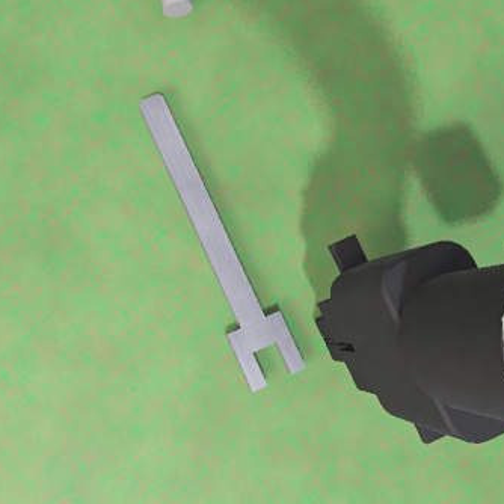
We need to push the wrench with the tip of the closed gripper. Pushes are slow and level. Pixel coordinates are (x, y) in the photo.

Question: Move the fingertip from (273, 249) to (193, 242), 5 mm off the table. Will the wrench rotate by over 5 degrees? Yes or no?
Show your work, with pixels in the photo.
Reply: In the photo, it goes mostly left.
The center of mass is at (217, 247).
The push's line passes through the center of mass.
Pushing left, through the center of mass, slides it with almost no turn.
Answer: No
